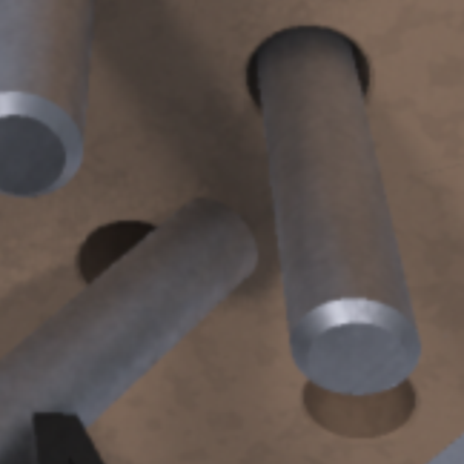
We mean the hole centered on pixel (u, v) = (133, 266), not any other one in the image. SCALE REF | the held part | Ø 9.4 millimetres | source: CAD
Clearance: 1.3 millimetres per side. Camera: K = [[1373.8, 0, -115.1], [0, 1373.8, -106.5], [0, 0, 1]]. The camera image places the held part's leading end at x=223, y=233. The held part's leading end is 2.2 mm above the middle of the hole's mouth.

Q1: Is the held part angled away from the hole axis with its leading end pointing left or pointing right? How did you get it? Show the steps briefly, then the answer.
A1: Leading end at x=223, y=233
30 mm back along its center line: x=42, y=394
If it were straight, that would be at x=238, y=459
The difference has a component of 196.6 px left
At about 11.53 px/mm, that's 196.6 / 11.53 = 17.1 mm
Its tail end leans asin(17.1 / 30) = 35° that way, so its leading end points right
Answer: right

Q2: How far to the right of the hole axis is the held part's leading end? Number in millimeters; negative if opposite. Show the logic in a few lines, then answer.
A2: Leading end at x=223, y=233, hole at x=133, y=266
Gap along the axis ≈ 2.2 mm
Pushed straight in, it lands at x=222, y=220
Its miss has a component of 90.8 px right
Scale that way ≈ 9.47 px/mm
Offset = 90.8 / 9.47 = 9.6 mm
Answer: 9.6

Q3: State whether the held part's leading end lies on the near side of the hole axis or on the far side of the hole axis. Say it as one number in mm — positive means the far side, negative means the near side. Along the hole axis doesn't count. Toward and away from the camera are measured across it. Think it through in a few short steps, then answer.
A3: Leading end at x=223, y=233, hole at x=133, y=266
Gap along the axis ≈ 2.2 mm
Pushed straight in, it lands at x=222, y=220
Its miss has a component of 49.7 px to the near side
Scale that way ≈ 7.41 px/mm
Offset = 49.7 / 7.41 = 6.7 mm
Answer: -6.7
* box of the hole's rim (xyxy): [78, 222, 188, 309]
